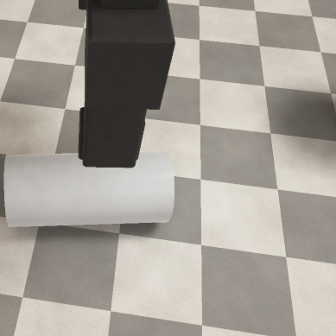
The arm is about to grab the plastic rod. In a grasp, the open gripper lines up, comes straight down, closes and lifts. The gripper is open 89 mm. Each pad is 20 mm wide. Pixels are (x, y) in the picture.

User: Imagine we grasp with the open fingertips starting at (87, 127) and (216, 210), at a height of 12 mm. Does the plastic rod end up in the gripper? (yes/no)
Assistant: no
